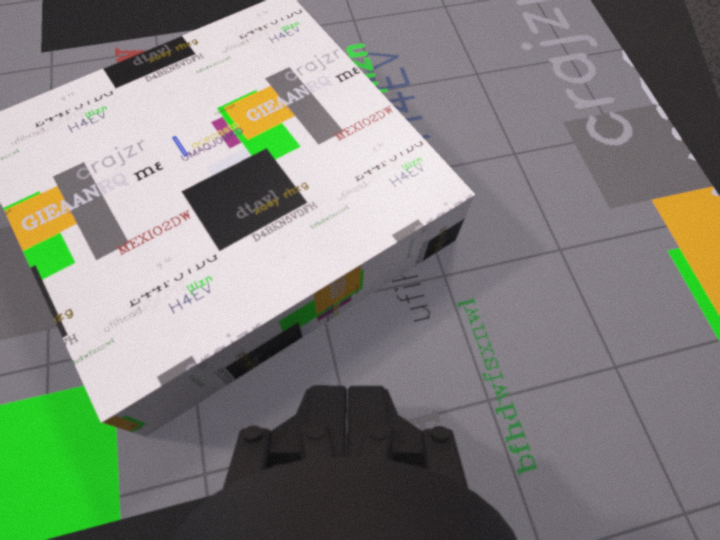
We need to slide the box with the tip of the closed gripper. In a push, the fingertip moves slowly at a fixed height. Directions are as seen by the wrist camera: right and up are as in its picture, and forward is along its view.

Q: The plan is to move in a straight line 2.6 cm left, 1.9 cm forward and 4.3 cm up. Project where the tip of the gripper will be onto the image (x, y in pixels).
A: (270, 271)

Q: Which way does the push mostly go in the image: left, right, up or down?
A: up

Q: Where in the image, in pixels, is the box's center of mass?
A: (225, 186)

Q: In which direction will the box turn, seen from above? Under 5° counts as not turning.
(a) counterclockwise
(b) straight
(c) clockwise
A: b

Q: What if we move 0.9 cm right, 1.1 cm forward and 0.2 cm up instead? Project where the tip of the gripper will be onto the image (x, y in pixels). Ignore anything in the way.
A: (375, 400)

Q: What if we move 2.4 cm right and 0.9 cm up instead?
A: (428, 385)
